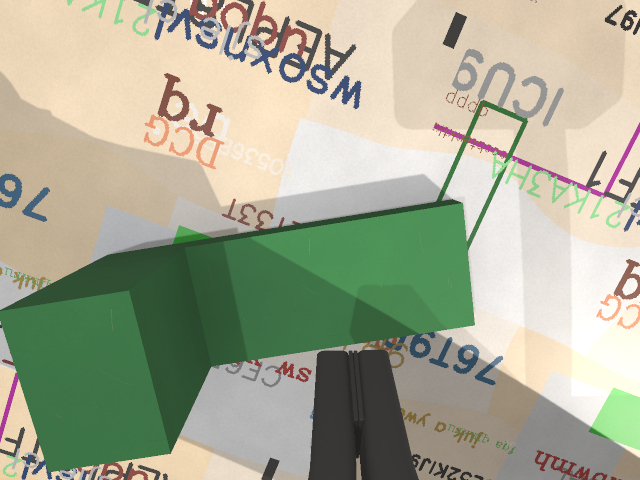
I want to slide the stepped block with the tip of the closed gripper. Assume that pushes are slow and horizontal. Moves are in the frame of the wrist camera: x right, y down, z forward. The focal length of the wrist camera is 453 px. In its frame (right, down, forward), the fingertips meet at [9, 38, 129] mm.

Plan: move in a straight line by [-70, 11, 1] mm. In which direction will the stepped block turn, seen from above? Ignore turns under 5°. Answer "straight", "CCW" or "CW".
CW

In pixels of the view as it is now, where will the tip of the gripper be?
[109, 410]

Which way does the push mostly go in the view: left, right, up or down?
left

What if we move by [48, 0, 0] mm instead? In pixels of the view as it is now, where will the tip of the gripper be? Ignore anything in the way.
[519, 372]

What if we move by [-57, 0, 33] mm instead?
[187, 345]

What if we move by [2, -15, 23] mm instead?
[352, 308]

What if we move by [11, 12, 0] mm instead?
[391, 414]

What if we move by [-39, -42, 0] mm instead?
[215, 224]
